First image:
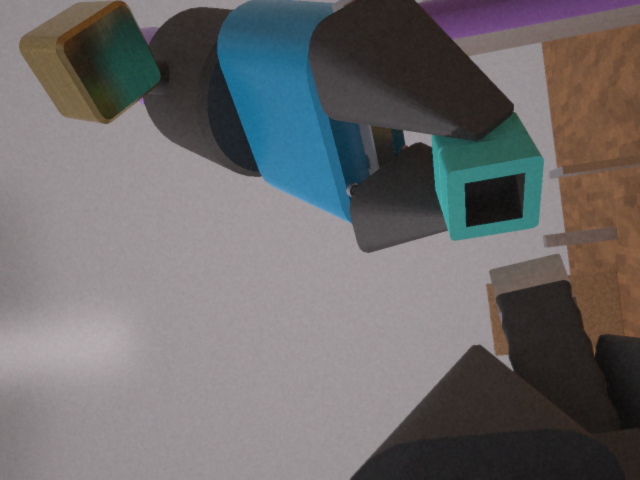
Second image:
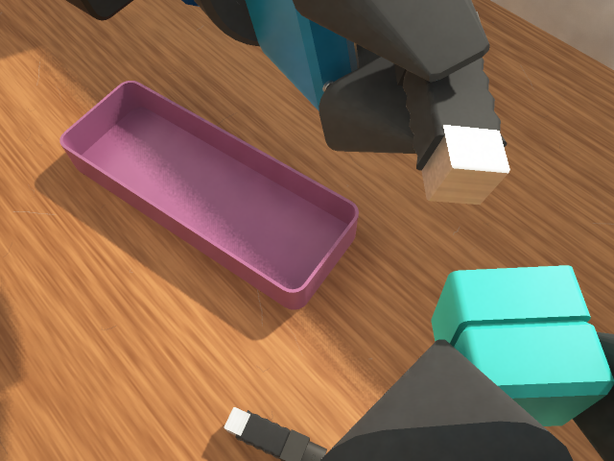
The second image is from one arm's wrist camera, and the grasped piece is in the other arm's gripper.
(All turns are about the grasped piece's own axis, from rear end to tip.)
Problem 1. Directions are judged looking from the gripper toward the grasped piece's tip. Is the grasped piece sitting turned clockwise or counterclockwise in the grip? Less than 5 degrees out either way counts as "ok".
Counterclockwise

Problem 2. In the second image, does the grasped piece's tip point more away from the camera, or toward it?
Toward
